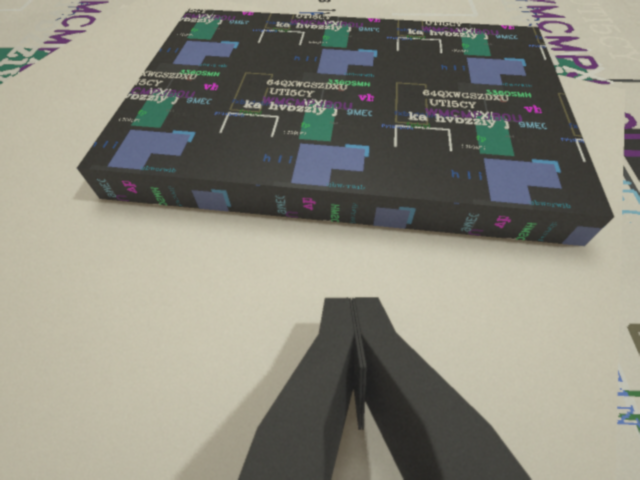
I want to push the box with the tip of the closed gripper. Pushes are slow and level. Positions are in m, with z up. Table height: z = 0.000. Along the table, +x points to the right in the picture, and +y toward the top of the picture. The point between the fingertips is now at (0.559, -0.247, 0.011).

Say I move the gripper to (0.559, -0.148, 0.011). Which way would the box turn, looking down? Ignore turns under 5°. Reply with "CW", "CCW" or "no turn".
no turn

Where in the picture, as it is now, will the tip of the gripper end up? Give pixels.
(343, 133)

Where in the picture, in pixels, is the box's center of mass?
(345, 102)

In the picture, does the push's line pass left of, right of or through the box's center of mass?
Through it

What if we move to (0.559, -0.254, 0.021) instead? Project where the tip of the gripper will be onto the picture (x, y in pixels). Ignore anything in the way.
(354, 332)

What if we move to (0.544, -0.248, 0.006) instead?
(309, 331)

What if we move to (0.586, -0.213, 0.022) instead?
(422, 225)

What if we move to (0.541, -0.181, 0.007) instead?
(304, 189)

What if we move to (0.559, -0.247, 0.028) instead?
(354, 302)
